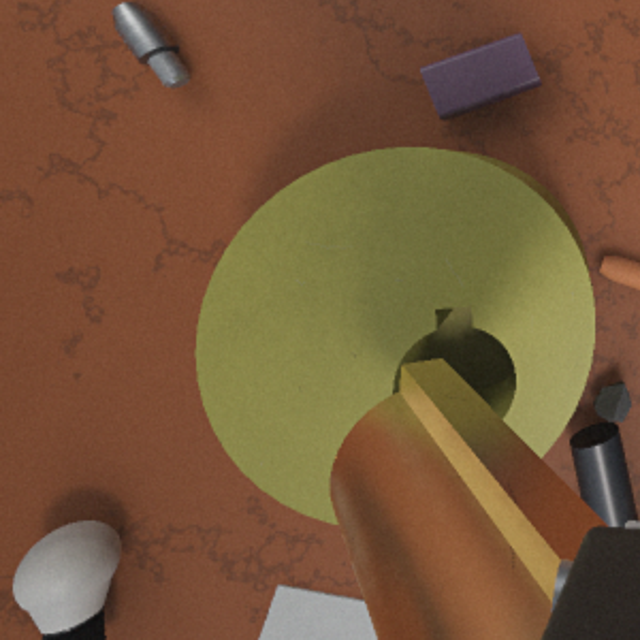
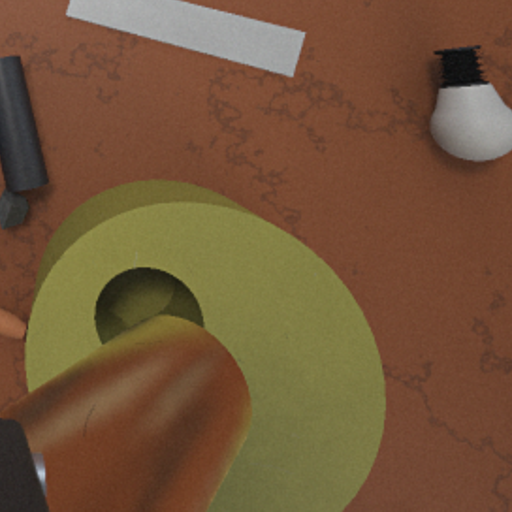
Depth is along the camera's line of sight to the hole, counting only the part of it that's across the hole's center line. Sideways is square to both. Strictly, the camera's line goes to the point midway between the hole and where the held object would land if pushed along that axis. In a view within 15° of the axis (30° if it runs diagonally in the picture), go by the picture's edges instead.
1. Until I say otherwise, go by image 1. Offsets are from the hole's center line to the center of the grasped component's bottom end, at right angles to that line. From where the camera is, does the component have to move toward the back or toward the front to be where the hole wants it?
front
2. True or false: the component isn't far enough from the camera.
False
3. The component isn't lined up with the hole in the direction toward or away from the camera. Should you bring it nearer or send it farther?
Nearer
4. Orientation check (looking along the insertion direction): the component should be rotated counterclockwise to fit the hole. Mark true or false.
True
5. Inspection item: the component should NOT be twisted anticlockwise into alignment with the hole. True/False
False
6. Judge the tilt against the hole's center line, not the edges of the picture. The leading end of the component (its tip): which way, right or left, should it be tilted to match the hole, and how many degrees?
Right, 27°
